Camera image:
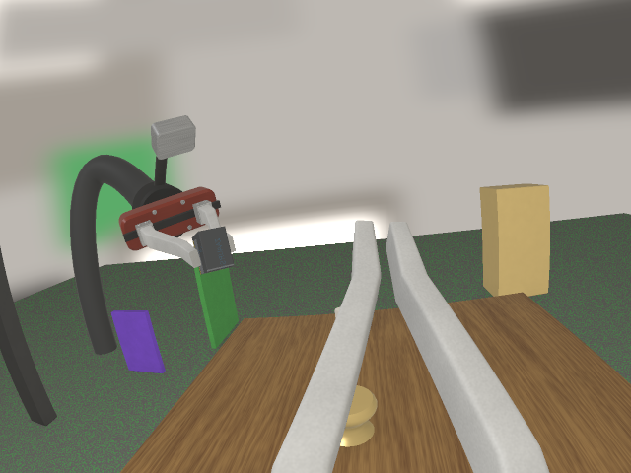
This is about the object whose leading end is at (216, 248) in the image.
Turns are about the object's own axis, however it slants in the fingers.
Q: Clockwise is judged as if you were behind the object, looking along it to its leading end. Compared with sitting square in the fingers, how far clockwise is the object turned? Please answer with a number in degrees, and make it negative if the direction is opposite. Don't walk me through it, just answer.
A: -9
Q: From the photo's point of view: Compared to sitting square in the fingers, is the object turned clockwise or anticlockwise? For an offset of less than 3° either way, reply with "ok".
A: clockwise
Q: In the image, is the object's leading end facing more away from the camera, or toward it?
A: toward
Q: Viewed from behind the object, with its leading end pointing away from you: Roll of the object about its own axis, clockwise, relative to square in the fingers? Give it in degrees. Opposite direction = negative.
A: -9
